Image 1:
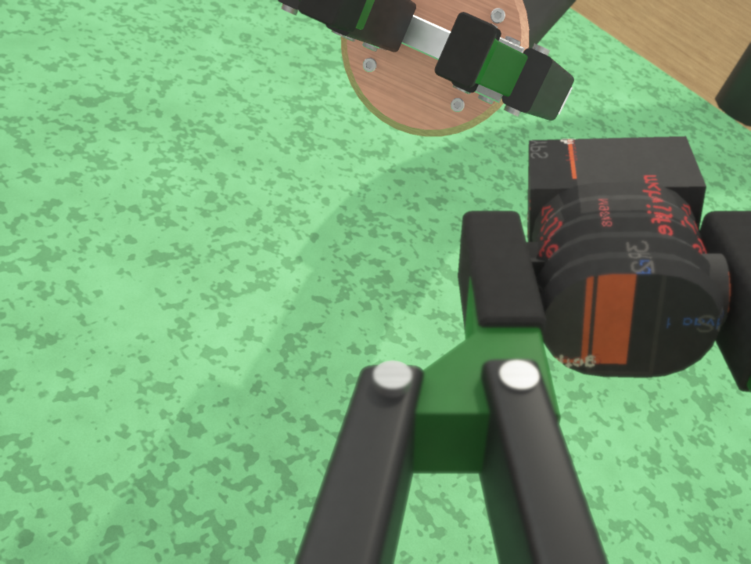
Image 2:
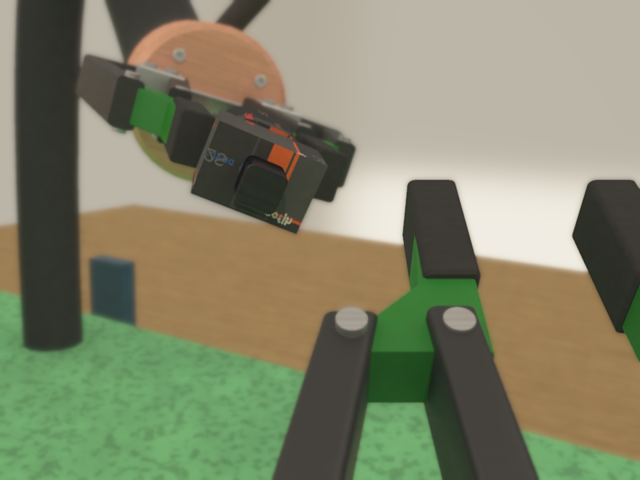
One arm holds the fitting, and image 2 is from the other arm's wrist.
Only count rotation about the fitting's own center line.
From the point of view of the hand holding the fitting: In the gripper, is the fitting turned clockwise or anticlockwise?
anticlockwise
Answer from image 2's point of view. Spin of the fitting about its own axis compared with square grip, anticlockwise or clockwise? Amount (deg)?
6 deg clockwise
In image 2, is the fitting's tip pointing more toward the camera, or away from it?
toward
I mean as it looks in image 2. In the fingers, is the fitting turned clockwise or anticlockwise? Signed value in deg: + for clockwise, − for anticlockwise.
+6
